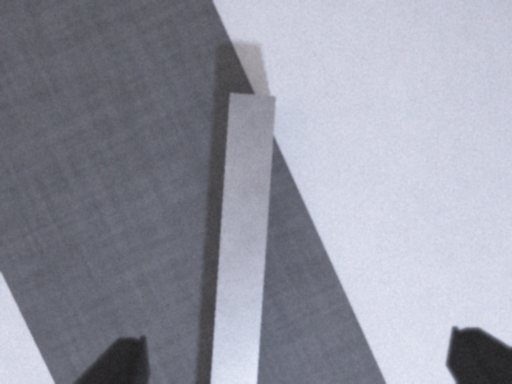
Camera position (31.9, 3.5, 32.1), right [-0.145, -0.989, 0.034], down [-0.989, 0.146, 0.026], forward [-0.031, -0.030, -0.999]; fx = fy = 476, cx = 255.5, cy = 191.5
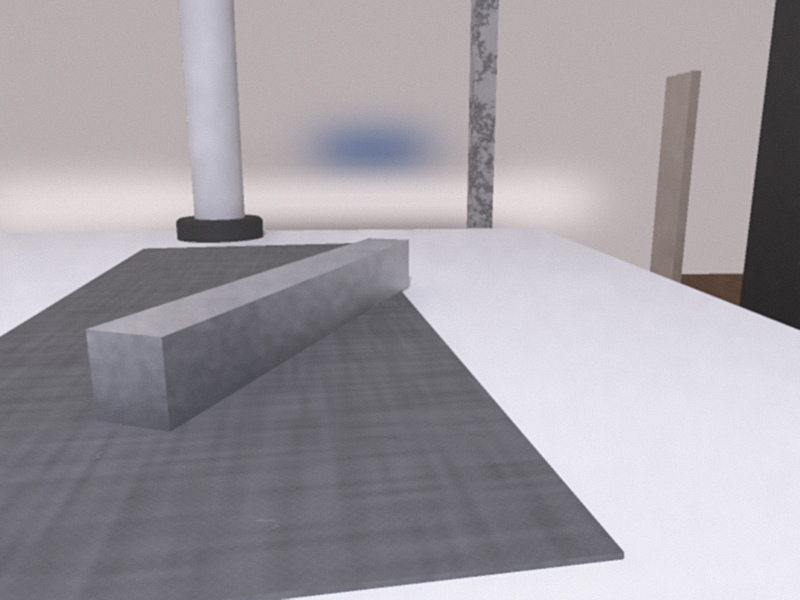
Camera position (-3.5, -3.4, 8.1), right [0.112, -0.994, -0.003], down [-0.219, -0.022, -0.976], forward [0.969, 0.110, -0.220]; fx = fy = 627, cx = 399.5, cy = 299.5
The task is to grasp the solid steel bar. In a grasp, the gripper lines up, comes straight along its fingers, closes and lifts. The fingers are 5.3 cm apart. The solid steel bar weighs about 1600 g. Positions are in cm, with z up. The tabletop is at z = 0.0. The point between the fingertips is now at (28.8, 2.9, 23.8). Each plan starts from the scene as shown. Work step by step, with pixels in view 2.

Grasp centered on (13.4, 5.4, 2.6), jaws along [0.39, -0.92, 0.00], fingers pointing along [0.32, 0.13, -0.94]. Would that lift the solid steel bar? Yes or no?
Open fingertips: (71, 359) and (261, 343)
Their height above the table: 2.6 cm
Way in: clear.
The fingers overlap it by 0.4 cm from their tips.
They meet a corner or a slope.
That's too steep for friction to hold.
Answer: No

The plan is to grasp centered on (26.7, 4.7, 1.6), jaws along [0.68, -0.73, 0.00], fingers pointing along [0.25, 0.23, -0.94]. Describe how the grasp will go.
Open fingertips: (259, 299) and (353, 285)
Their height above the table: 1.6 cm
Way in: a finger hits the solid steel bar at (265, 273).
Answer: A finger hits the solid steel bar on the way in.
